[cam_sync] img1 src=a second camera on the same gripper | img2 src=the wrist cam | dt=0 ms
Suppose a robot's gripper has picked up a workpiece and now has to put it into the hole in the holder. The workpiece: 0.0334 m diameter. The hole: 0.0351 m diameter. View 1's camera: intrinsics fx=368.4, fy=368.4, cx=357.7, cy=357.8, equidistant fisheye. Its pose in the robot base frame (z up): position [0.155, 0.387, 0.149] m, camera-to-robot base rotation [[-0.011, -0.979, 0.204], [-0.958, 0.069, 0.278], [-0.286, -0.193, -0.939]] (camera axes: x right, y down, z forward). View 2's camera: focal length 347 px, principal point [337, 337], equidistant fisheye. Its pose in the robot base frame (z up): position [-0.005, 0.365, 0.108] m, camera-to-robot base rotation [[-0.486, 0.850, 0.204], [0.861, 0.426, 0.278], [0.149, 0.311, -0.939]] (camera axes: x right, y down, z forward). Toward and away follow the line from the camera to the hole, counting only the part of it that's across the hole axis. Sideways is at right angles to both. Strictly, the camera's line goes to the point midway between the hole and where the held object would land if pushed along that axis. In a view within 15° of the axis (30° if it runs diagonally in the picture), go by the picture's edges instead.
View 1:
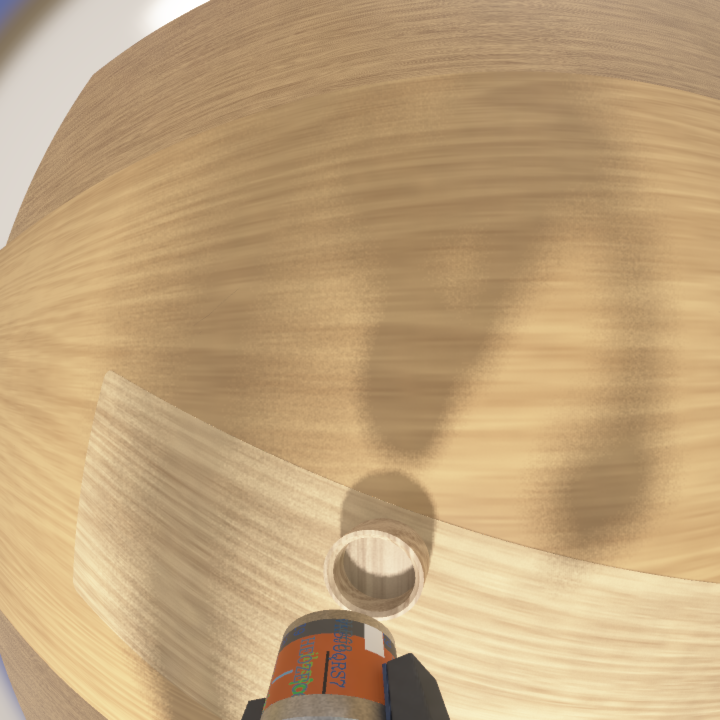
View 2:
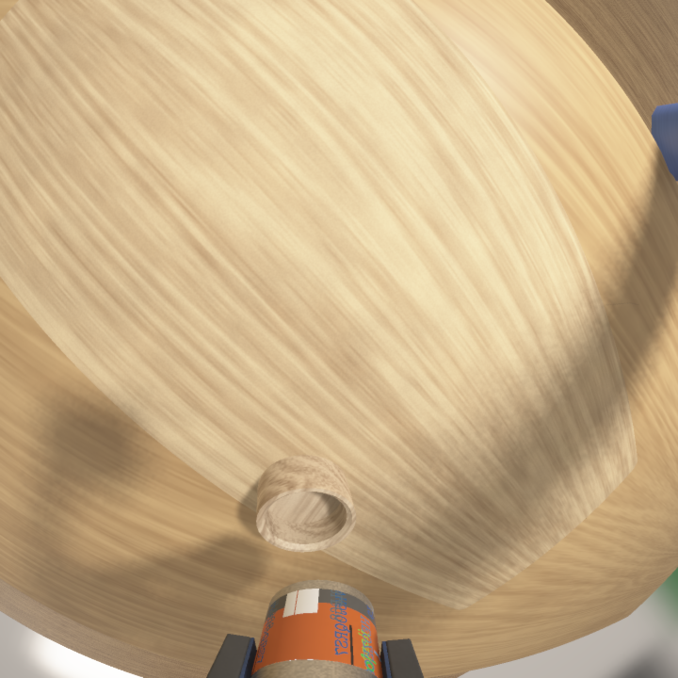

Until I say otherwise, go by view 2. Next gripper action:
Tilt the workpiece's back end 7.7° to the right and 18.7° away from the viewer, pivoting on its leading end. Move the workpiece 0.9 mm to the left and 5.5 mm away from the viewer. Then push it straight in.
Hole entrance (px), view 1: [371, 577]
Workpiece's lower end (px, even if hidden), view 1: [338, 645]
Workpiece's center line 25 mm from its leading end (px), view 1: [334, 706]
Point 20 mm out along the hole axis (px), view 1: [357, 596]
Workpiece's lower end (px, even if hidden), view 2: [321, 612]
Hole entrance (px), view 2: [306, 523]
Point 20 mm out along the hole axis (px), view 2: [311, 560]
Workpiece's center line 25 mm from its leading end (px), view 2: [317, 670]
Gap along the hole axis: 46.5 mm
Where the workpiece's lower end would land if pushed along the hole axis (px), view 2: [308, 514]
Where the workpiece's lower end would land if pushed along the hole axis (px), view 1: [376, 589]
